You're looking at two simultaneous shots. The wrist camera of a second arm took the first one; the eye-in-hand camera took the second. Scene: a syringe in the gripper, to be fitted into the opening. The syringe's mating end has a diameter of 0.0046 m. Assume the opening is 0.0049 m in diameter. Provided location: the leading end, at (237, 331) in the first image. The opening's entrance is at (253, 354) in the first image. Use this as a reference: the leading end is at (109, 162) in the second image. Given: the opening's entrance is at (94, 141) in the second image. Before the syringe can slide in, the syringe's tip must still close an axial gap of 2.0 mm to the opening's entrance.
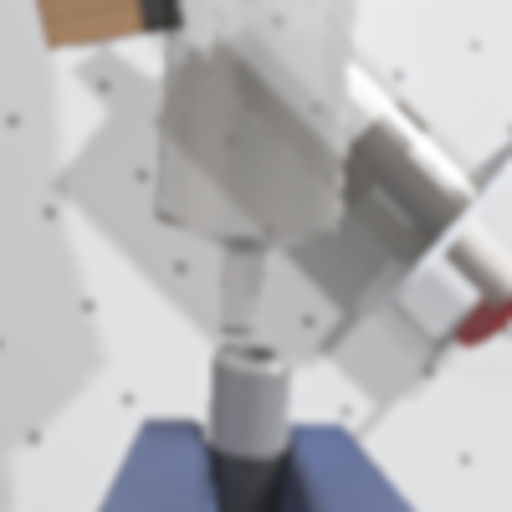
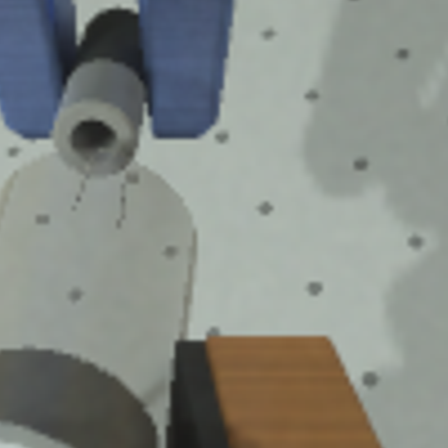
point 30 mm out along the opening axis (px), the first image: (272, 64)
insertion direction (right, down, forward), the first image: [-0.05, 0.97, 0.23]
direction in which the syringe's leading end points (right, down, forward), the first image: [-0.07, 0.99, 0.14]
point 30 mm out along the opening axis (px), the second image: (46, 322)
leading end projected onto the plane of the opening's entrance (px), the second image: (112, 152)
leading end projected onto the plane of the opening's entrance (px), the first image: (236, 349)

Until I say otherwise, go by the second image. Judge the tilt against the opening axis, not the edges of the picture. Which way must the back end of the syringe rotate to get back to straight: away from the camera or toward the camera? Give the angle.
Toward the camera, 5°
